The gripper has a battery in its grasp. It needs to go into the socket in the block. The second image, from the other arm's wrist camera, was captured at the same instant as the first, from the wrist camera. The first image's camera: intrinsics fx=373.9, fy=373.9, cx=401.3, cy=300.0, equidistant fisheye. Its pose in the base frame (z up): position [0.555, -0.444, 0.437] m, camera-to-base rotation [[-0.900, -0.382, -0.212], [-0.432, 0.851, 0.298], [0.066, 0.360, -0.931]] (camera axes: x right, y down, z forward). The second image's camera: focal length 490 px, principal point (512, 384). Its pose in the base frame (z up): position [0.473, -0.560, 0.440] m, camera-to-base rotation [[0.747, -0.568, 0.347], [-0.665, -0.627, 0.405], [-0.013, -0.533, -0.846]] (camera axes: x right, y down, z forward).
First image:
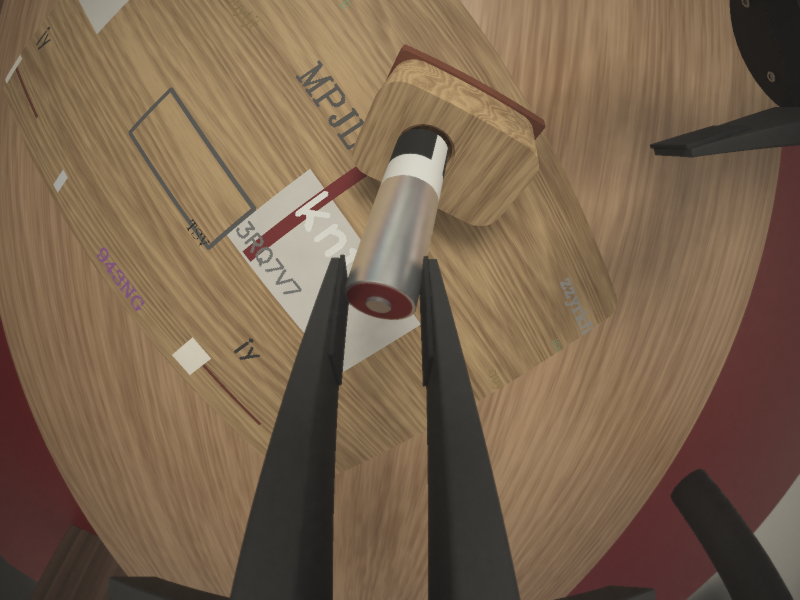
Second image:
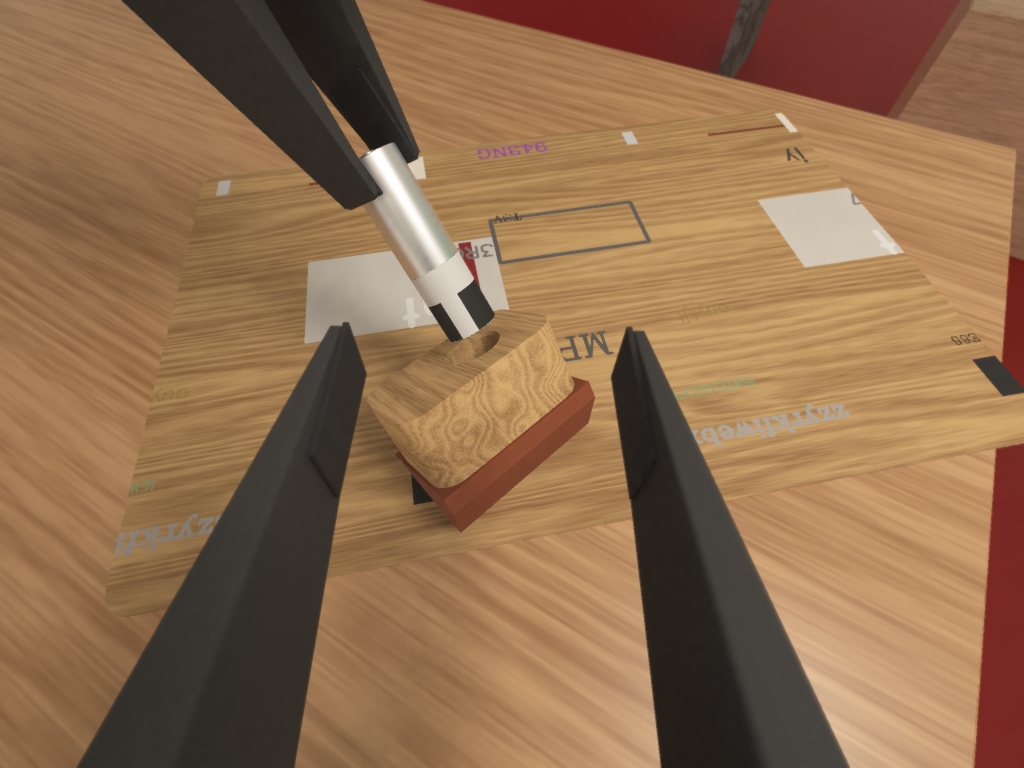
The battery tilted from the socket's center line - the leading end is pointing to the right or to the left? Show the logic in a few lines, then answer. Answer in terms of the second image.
Leading end at (472, 327)
50 mm back along its center line: (401, 211)
If it were straight, that would be at (410, 206)
The difference has a component of 10.6 px to the left
At about 2.81 px/mm, that's 10.6 / 2.81 = 3.8 mm
Its rear end leans asin(3.8 / 50) = 4° that way, so its leading end points to the right
Answer: Right
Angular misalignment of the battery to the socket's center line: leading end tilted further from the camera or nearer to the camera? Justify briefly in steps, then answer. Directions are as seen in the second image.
If it were straight, the battery would be seen about 71° from end-on
It's seen about 76° from end-on
Its rear end leans 76 - 71 = 5° further from the camera, so its leading end points nearer to the camera
Answer: Nearer
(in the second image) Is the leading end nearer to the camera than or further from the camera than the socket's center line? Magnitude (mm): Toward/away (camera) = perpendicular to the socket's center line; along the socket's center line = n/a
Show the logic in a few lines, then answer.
The second image: leading end at (472, 327), socket at (472, 347)
The first image: leading end at (421, 150), socket at (425, 150)
Let g be the gap along the axis, d the offset away from the second image's camera, and s the offset to the right in the second image
s ≈ 3.7 mm
In the second image it looks 6.9 mm out along the axis: 0.93 g + 0.36 d = 6.9
In the first image it looks -1.2 mm across the axis (right is positive): -0.53 d - 0.85 s = -1.2
Solving: g = 8.8 mm, d = -3.7 mm
Answer: 3.7 mm nearer
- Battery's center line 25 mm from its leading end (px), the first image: (409, 192)
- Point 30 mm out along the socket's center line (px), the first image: (412, 191)
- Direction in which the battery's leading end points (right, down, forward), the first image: [0.20, -0.85, 0.49]
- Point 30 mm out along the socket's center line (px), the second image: (438, 282)
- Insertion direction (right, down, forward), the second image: [0.40, 0.80, 0.45]
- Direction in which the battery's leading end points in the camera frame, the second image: [0.48, 0.79, 0.37]
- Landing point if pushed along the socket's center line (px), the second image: (481, 346)
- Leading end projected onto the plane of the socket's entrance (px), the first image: (425, 139)
